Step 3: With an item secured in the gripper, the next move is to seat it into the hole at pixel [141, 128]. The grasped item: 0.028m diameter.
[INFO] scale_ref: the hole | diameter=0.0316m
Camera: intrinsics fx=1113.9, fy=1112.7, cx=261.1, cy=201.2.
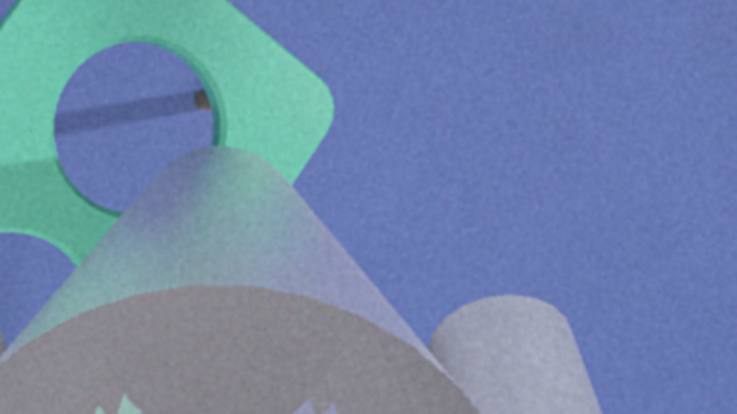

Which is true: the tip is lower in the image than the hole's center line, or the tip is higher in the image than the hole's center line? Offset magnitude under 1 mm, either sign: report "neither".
lower
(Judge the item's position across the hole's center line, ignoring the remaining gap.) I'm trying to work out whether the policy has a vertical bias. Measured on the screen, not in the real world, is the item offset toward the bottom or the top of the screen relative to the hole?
Bottom
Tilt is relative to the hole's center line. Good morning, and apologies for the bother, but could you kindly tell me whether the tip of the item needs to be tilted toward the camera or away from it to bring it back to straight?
Toward
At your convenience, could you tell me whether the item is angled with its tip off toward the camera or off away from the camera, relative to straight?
Away
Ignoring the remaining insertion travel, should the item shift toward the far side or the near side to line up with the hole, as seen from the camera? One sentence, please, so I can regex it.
It should shift toward the near side.
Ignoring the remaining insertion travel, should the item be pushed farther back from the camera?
No.
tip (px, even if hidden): (219, 229)
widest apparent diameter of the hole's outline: 174 px
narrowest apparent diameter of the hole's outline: 166 px
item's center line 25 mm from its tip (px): (219, 248)
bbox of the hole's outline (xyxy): [54, 41, 222, 214]
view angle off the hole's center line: 16.7°
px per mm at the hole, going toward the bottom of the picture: 5.5
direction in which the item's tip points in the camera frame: [-0.04, -0.09, 1.00]
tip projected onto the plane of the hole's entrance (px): (178, 213)
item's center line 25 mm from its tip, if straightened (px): (278, 251)
